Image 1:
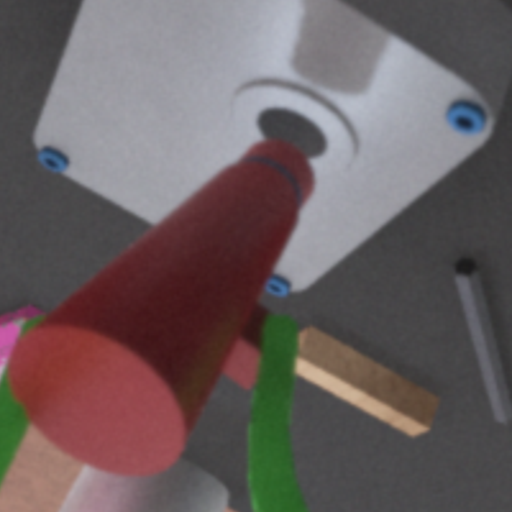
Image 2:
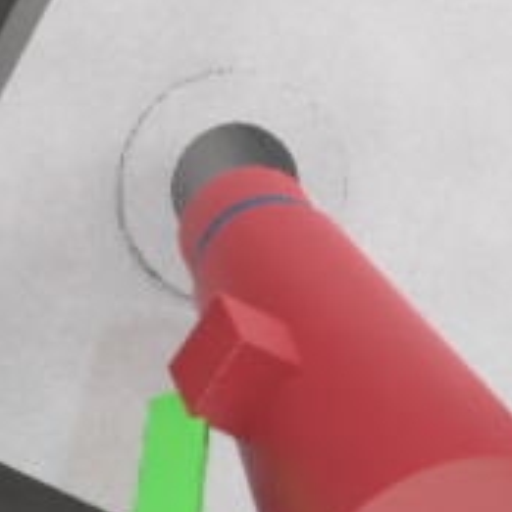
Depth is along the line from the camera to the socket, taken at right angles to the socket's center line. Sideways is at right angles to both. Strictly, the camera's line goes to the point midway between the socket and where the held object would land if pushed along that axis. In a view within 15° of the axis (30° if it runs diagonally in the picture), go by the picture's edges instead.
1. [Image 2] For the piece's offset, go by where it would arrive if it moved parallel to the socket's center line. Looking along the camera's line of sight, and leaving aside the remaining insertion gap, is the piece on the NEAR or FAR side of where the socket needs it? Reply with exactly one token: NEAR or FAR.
NEAR
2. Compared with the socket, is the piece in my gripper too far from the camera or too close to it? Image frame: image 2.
It's too close to the camera.
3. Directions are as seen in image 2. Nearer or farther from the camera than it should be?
nearer
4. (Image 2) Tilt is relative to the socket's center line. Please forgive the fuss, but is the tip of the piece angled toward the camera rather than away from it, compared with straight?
Yes
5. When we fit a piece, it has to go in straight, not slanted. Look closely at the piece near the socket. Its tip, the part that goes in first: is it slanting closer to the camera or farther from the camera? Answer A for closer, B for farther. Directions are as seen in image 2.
A
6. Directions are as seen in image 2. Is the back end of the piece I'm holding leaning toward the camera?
No.
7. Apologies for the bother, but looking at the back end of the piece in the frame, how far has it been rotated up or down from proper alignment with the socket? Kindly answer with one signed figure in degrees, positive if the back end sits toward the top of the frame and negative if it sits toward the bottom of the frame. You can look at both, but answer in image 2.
-21°
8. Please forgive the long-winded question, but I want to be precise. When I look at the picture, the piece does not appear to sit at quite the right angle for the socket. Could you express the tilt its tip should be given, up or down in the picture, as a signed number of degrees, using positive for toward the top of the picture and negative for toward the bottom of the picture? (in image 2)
-21°
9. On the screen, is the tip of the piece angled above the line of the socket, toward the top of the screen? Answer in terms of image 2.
Yes
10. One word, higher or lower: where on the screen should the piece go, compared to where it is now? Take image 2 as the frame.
higher
